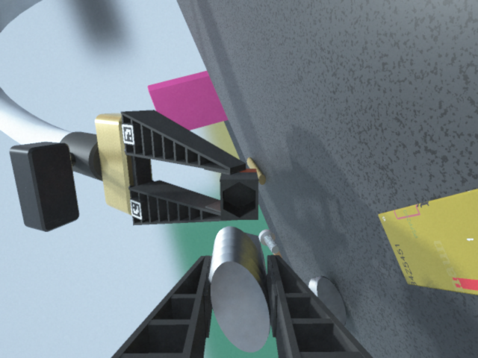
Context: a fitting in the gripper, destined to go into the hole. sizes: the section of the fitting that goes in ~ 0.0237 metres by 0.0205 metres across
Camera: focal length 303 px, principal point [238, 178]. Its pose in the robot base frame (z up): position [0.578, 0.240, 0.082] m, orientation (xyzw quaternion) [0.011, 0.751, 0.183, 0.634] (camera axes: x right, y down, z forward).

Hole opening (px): [239, 200]
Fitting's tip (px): [240, 250]
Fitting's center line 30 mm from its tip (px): [240, 291]
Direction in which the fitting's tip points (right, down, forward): [0.00, -0.29, 0.96]
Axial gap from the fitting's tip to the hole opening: 51 mm
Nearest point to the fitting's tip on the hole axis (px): [239, 237]
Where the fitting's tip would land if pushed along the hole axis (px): [239, 210]

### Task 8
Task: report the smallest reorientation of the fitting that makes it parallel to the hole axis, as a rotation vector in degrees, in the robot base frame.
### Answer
[0, 0, 1]

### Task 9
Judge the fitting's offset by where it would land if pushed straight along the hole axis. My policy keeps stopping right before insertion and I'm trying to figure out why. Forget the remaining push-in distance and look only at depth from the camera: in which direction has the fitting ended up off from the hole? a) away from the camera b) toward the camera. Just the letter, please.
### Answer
a

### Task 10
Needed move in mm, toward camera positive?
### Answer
7 mm

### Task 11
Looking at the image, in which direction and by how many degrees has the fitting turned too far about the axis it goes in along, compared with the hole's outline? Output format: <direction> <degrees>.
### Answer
counterclockwise 14

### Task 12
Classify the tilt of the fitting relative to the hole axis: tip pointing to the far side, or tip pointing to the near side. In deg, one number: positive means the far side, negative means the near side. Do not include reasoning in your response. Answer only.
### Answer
-1

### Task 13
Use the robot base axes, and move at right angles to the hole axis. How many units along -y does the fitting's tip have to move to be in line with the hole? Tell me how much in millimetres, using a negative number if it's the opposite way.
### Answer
7

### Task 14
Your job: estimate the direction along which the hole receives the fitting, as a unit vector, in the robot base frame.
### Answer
[0.98, 0.00, -0.20]

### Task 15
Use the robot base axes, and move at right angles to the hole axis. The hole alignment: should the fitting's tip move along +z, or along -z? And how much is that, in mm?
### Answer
-z, 1 mm
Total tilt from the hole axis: 1°
